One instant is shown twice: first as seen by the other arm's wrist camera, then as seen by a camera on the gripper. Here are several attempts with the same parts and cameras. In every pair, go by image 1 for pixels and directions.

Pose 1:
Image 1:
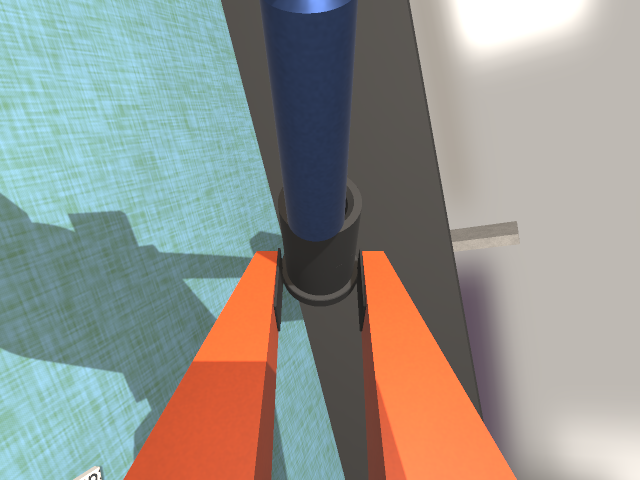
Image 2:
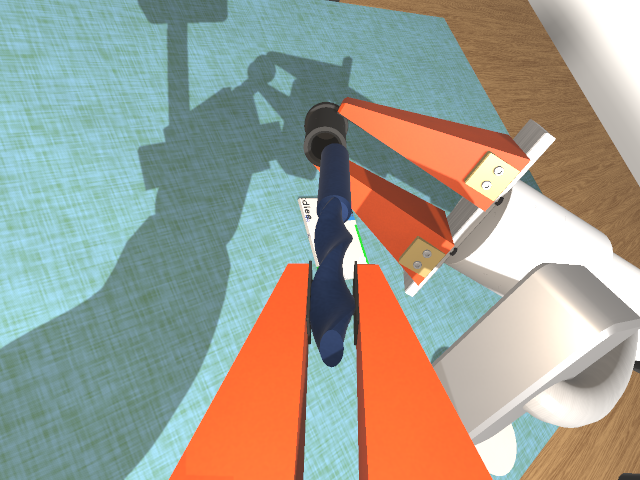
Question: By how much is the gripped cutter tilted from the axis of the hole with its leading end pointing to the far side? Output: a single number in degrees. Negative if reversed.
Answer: 0
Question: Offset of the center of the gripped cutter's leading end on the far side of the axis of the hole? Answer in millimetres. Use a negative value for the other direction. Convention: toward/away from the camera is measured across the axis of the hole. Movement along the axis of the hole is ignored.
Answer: -5.6

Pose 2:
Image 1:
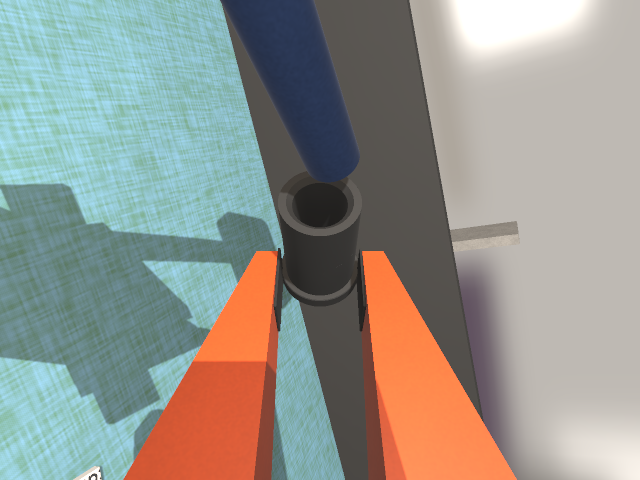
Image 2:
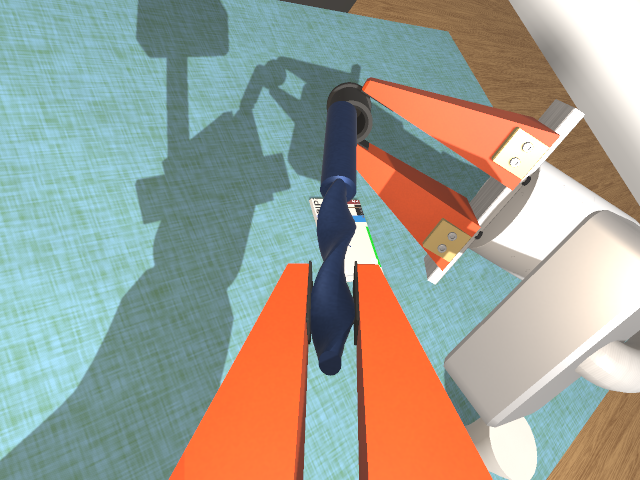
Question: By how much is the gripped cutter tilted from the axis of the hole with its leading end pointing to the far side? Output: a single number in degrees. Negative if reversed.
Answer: 7
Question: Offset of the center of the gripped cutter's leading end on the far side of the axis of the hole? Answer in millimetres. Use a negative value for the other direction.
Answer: 6.4

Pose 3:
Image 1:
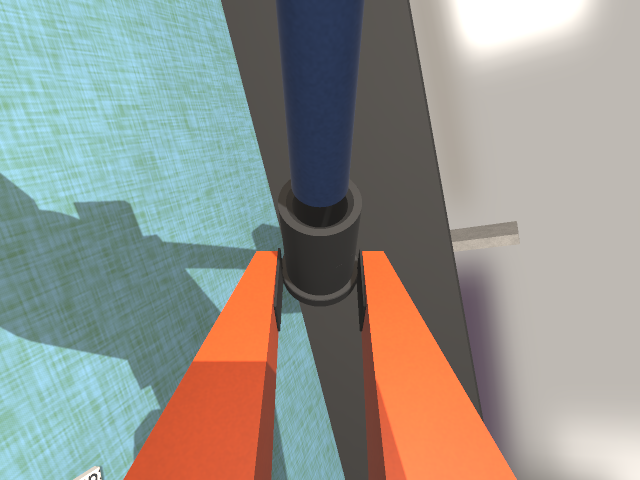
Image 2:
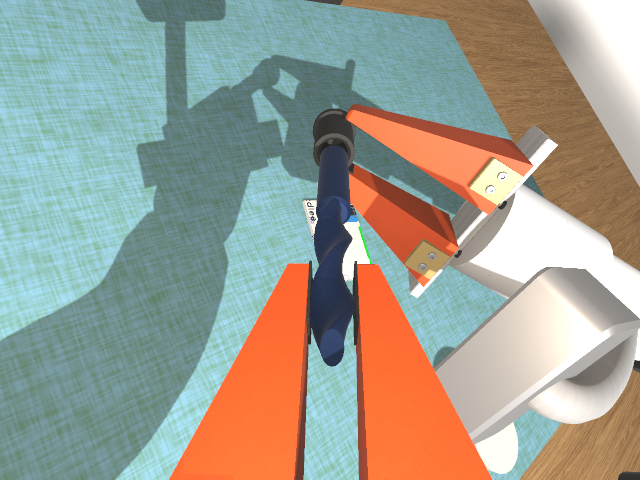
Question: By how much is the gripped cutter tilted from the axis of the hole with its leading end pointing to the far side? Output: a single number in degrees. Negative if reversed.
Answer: 0
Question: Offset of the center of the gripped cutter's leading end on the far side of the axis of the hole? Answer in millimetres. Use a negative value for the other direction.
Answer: 0.0

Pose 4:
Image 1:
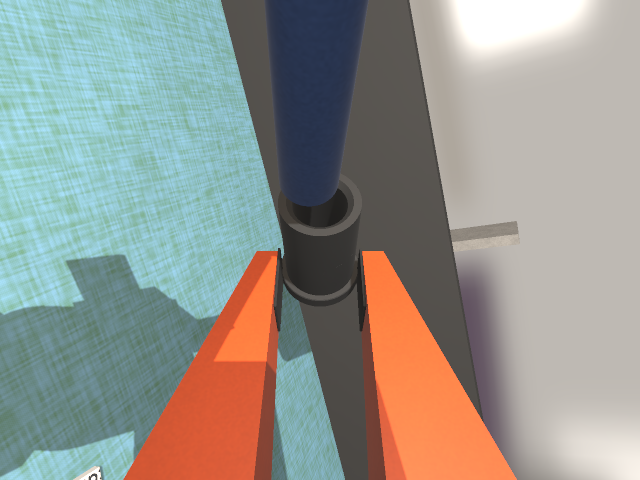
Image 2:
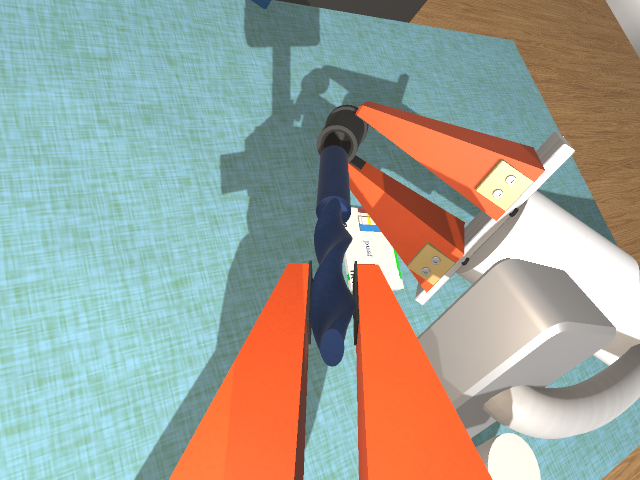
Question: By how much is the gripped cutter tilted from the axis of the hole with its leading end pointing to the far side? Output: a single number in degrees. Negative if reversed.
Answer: 10
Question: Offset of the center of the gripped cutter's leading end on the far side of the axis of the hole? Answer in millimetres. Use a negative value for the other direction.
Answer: -1.4
